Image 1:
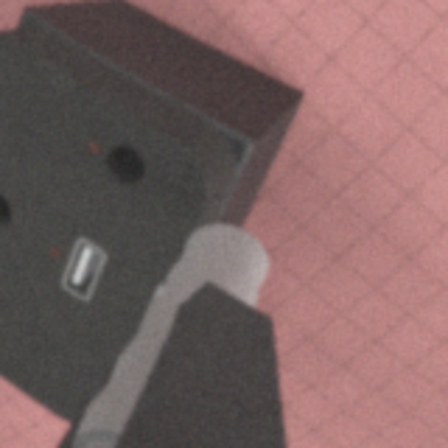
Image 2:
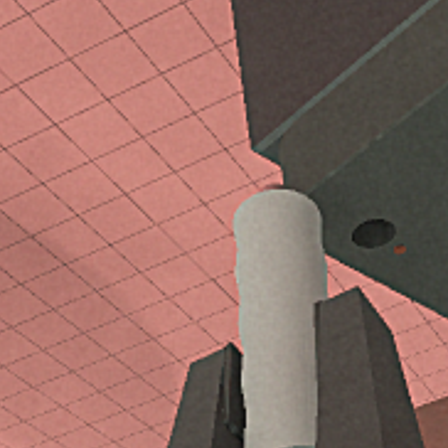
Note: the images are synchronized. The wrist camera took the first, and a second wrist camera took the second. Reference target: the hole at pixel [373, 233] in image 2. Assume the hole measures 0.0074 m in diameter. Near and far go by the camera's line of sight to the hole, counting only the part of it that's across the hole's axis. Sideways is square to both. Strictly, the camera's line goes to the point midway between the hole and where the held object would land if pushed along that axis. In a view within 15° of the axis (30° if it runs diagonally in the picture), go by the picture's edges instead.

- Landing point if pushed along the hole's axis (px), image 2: [271, 175]
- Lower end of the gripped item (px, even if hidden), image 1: [234, 240]
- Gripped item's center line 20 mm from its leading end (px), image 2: [283, 293]

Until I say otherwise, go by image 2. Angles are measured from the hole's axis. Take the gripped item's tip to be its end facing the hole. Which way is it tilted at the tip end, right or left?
right

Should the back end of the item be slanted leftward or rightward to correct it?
It should be slanted rightward.
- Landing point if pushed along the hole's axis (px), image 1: [242, 230]
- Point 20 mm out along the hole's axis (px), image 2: [394, 333]
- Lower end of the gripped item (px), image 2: [274, 197]
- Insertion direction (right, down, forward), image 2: [-0.14, -0.80, 0.58]

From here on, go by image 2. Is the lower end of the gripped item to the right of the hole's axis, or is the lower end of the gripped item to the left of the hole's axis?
Left

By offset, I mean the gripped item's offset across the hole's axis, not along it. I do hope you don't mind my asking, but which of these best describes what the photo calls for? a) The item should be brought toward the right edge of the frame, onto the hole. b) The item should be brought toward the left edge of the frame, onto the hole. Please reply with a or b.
a

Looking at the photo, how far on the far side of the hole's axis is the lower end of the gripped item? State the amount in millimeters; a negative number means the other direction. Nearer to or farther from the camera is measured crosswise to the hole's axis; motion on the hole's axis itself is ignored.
-18.3

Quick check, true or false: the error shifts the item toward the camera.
True
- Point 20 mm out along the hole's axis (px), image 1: [65, 200]
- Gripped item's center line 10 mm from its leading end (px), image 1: [220, 273]
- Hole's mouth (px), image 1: [125, 165]
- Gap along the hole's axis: 4.4 mm

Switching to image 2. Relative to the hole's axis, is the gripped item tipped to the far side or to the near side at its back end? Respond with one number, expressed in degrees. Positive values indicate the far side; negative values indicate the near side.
-8

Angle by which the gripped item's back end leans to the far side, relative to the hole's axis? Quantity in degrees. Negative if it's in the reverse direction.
-8
